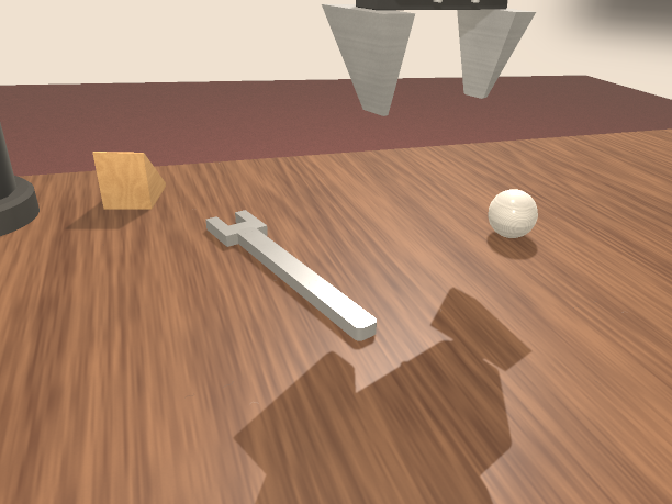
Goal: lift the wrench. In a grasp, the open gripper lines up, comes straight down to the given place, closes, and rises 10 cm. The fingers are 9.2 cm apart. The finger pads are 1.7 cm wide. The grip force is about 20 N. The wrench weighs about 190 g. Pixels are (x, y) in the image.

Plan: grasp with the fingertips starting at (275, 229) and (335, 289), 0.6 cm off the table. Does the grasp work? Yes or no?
No
